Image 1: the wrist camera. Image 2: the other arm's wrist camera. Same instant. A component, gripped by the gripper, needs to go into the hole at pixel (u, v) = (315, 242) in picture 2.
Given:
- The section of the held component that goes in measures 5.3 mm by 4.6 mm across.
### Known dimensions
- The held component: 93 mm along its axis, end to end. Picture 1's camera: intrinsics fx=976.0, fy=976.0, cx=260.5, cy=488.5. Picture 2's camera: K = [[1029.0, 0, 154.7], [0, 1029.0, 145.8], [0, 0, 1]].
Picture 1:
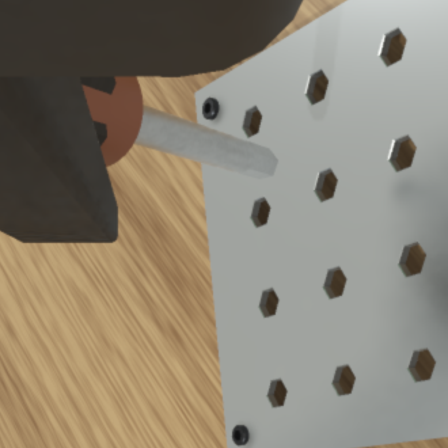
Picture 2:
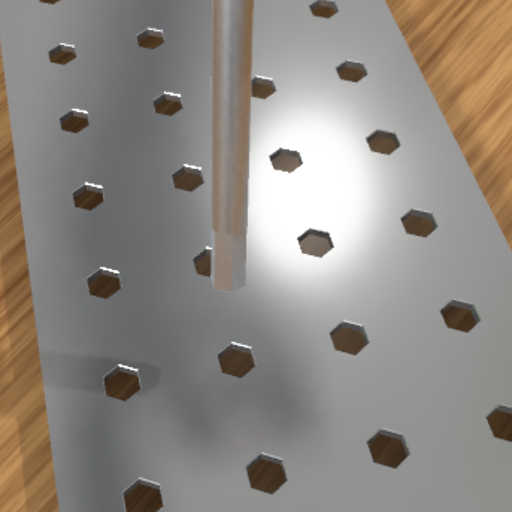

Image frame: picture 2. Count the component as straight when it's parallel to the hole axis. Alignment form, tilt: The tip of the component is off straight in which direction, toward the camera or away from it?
The tip is off straight by 24° toward the camera.

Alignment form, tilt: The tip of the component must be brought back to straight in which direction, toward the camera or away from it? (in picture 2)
The tip must be brought back 24° away from the camera.

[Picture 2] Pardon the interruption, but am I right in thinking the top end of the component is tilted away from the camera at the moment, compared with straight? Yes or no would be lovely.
Yes

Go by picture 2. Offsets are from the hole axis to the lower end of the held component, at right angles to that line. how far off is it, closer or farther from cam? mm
closer, 20.7 mm

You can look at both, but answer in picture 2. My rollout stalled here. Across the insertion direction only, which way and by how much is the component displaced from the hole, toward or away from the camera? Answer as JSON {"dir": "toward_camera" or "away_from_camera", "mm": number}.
{"dir": "toward_camera", "mm": 20.7}

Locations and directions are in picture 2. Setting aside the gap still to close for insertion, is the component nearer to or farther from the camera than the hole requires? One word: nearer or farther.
nearer

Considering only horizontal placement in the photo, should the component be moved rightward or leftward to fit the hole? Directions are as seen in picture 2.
It should be moved rightward.
